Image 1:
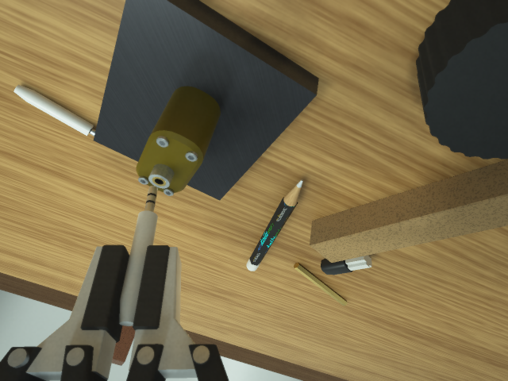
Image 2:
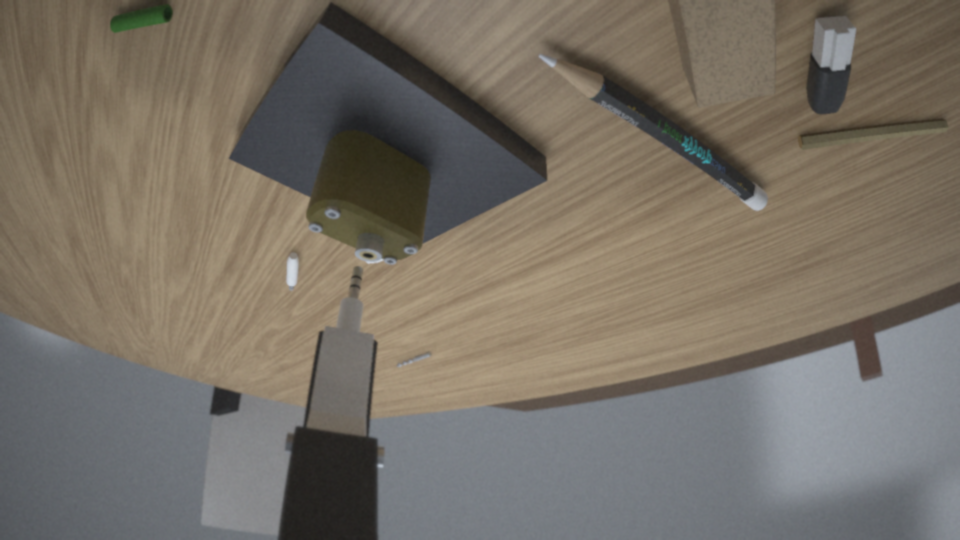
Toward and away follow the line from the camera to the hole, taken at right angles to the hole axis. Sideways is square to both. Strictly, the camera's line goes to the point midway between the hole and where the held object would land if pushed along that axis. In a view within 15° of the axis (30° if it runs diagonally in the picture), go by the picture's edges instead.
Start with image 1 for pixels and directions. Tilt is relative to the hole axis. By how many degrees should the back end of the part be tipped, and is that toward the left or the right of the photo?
11.0°, toward the left.
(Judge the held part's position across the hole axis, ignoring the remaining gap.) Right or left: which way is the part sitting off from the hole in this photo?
left
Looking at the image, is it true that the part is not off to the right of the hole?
Yes
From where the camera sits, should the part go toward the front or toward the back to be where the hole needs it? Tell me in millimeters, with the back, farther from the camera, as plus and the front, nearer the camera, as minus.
+2.2 mm
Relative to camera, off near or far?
Near
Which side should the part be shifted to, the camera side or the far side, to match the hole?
The far side, 2.2 mm.
